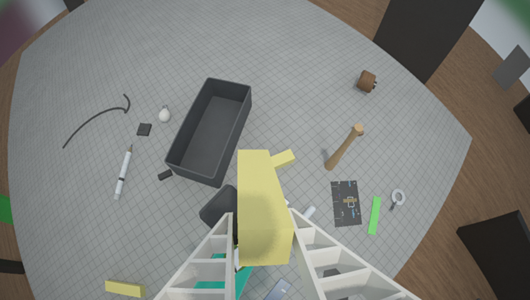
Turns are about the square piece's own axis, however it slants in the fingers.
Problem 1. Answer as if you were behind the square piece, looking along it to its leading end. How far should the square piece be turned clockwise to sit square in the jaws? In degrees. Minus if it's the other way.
-4

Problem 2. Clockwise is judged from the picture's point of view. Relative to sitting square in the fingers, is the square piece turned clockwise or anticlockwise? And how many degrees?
clockwise, 4 deg

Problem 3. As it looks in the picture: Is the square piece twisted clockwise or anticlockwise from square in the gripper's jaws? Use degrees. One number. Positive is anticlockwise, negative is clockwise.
-4
